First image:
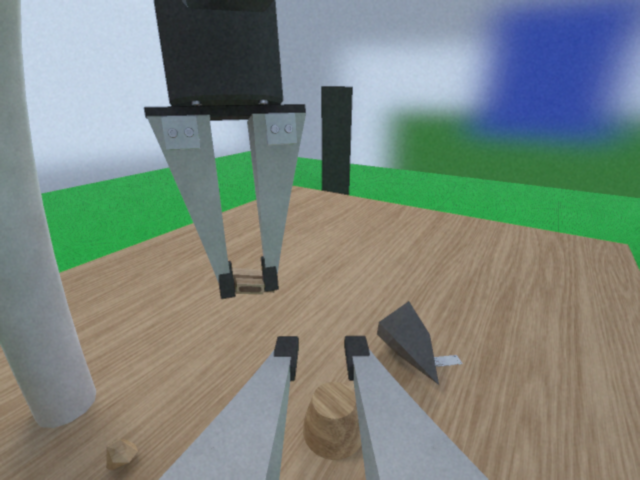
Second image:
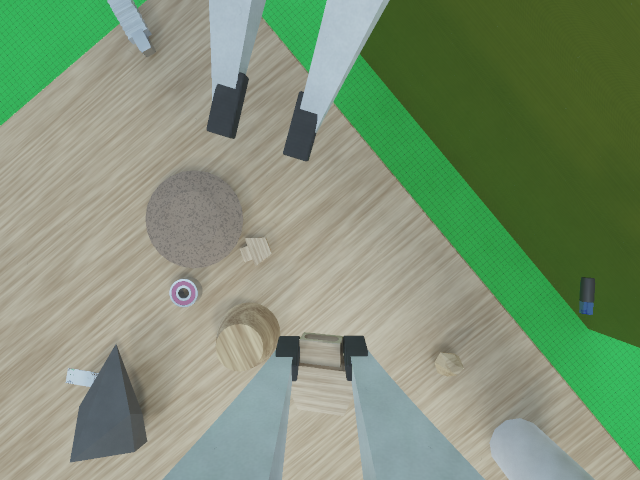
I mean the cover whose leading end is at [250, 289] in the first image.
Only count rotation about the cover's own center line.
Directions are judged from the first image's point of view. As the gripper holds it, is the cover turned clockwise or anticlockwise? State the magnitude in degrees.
12° clockwise
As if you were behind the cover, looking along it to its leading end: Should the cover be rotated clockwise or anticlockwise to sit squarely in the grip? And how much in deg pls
12° clockwise
